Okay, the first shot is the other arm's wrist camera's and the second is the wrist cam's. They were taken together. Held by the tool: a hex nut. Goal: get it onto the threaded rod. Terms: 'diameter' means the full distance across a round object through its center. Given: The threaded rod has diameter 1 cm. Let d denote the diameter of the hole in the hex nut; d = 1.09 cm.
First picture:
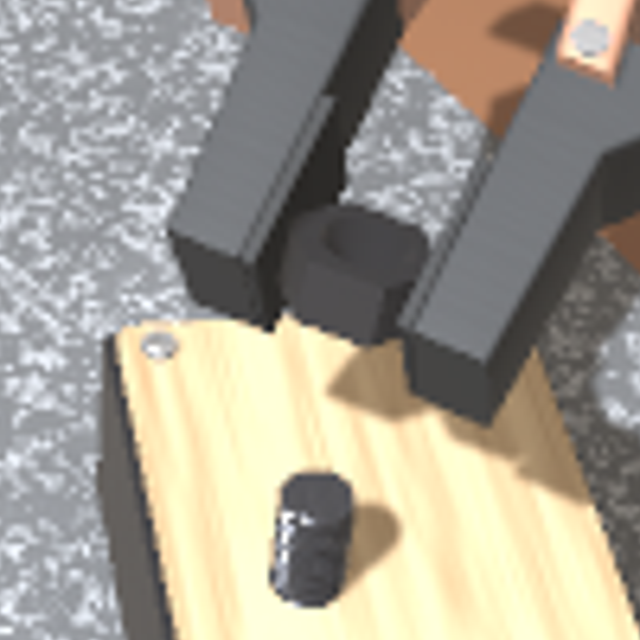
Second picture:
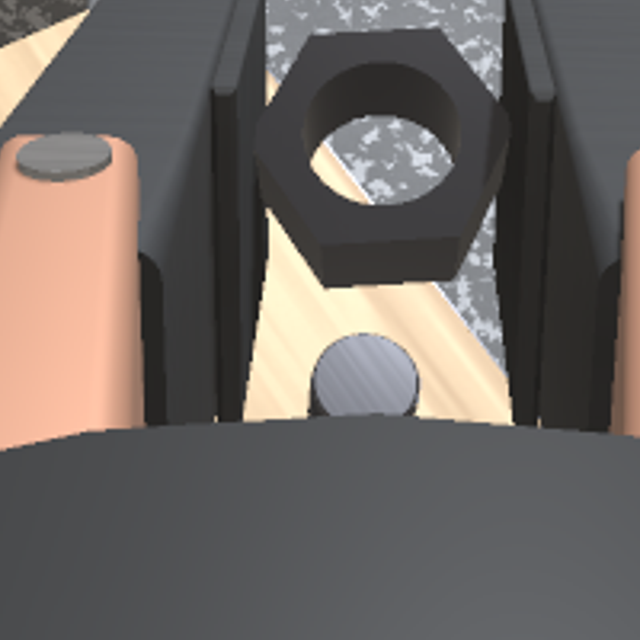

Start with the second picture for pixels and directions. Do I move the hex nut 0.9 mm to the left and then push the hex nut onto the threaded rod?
No. That move goes the wrong way. Swing the hex nut's top 3° to the right and 10° further from the camera, pivoting on its lower end. Move the hex nut 0.9 mm to the right. Then push it straight on.
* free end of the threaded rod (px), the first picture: (318, 494)
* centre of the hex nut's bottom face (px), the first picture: (350, 304)
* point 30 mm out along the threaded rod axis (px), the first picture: (341, 311)
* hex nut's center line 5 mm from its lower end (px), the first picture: (360, 269)
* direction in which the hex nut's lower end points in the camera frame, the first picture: [-0.12, 0.73, 0.67]
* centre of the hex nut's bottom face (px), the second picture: (381, 182)
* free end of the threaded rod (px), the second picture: (365, 380)
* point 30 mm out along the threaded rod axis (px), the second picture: (392, 192)
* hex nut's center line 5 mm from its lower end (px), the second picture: (381, 153)
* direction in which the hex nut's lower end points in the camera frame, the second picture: [-0.02, 0.52, 0.86]
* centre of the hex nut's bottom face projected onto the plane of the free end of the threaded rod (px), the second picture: (355, 380)
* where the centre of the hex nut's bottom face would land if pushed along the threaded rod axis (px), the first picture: (325, 496)
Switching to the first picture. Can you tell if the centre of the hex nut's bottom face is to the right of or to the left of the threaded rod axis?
right
